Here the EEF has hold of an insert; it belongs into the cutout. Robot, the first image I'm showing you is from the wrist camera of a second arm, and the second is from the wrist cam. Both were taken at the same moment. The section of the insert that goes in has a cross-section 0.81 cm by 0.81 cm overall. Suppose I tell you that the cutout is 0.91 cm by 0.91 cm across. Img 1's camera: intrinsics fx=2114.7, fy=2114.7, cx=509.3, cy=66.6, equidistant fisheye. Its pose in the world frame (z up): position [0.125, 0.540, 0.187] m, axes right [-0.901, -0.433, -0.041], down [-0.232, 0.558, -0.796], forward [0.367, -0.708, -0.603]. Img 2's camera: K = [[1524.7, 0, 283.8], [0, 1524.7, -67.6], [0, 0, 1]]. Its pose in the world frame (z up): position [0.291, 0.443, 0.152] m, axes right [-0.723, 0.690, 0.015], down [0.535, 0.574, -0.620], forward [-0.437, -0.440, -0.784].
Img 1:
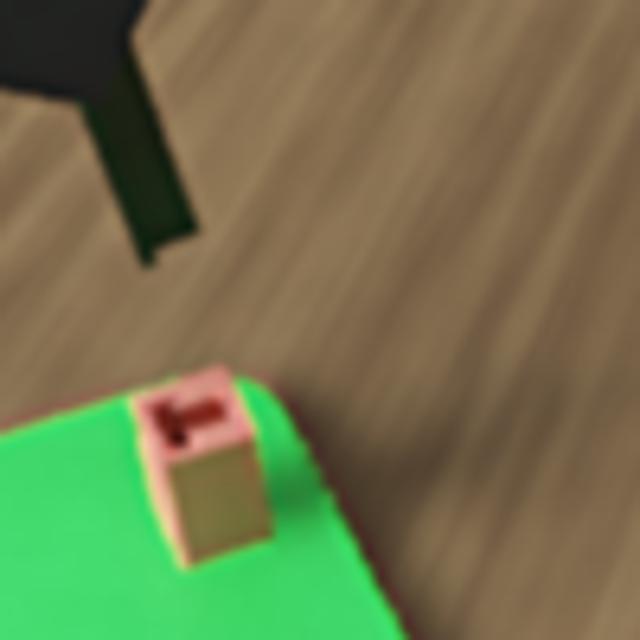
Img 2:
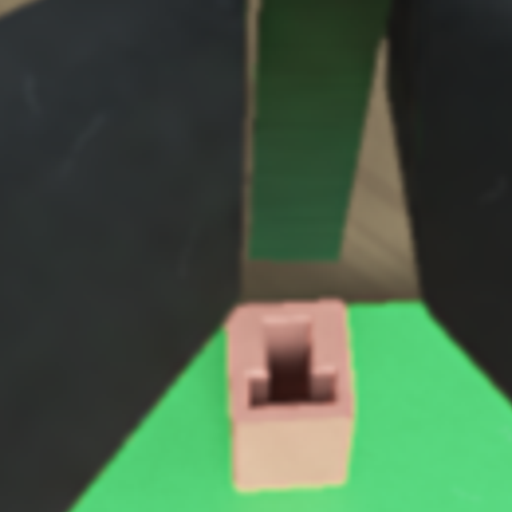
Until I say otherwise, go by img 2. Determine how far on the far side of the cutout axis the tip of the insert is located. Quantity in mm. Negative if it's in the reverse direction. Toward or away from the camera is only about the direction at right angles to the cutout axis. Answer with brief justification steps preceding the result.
Img 2: tip at x=293, y=217, cutout at x=289, y=360
Img 1: tip at x=166, y=235, cutout at x=192, y=415
Let g be the gap along the axis, d the offset away from img 2's camera, and s the offset to the right in img 2
s ≈ -0.2 mm
In img 2 it looks 12.4 mm out along the axis: 0.39 g + 0.92 d = 12.4
In img 1 it looks 20.8 mm out along the axis: 0.7 g + 0.04 d - 0.71 s = 20.8
Solving: g = 29.5 mm, d = 1.0 mm
Answer: 1.0

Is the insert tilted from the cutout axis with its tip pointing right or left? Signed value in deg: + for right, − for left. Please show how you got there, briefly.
Tip at x=293, y=217
30 mm back along its center line: x=309, y=75
If it were straight, that would be at x=301, y=27
The difference has a component of 9.4 px right
At about 13.51 px/mm, that's 9.4 / 13.51 = 0.7 mm
Its upper end leans asin(0.7 / 30) = 1° that way, so its tip points left
Answer: -1

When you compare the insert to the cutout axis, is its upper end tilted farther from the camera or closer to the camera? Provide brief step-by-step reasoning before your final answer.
Tip at x=293, y=217
30 mm back along its center line: x=309, y=75
If it were straight, that would be at x=301, y=27
The difference has a component of 44.9 px closer to the camera
At about 11.24 px/mm, that's 44.9 / 11.24 = 4.0 mm
Its upper end leans asin(4.0 / 30) = 8° that way, so its tip points farther from the camera
Answer: closer
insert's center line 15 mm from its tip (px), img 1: x=130, y=141
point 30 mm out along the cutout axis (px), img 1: x=156, y=235
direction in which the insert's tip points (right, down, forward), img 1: [0.16, 0.75, 0.65]
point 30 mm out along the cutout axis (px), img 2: x=295, y=226
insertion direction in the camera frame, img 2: [-0.02, 0.62, 0.78]
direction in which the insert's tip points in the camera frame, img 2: [-0.03, 0.51, 0.86]
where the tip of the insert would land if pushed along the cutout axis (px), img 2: x=288, y=349
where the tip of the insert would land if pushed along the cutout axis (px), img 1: x=201, y=411
